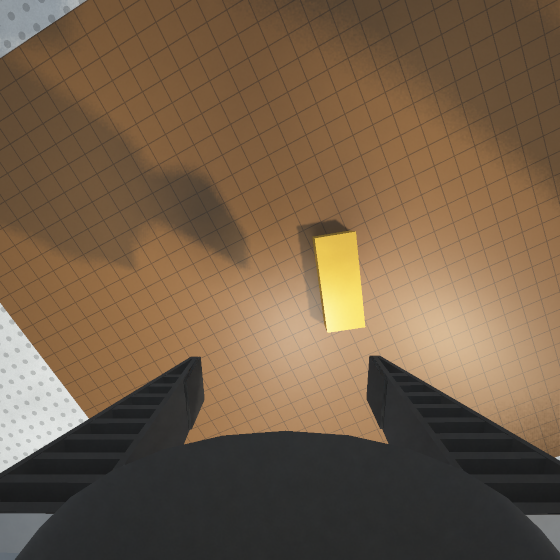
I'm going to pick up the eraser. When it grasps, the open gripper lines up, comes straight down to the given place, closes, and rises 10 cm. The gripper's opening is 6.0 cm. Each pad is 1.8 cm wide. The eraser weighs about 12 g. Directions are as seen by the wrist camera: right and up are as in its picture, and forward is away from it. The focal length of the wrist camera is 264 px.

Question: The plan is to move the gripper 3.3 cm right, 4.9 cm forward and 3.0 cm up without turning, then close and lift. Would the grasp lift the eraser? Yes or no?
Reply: No

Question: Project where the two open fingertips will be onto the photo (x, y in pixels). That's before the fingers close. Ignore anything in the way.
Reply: (289, 291) and (398, 290)
